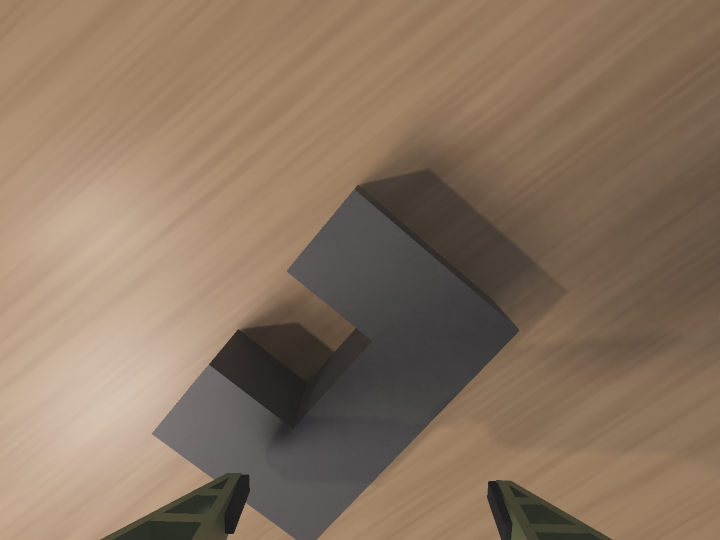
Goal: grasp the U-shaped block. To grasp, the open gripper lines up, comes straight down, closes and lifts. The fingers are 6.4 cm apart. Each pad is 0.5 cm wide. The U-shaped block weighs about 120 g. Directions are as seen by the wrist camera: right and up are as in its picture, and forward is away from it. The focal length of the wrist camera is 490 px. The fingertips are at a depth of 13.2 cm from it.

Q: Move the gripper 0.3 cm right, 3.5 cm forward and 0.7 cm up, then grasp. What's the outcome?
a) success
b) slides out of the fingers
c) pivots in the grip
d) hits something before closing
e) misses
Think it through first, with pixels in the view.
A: Open fingertips: [283, 417] and [470, 421]
Their height above the table: 0.6 cm
Way in: a finger hits the U-shaped block at [267, 465].
Answer: d

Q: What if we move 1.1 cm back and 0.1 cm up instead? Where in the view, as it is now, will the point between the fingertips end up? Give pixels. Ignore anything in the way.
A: [368, 500]

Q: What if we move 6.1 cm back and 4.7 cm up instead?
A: [374, 349]

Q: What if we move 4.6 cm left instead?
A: [198, 485]
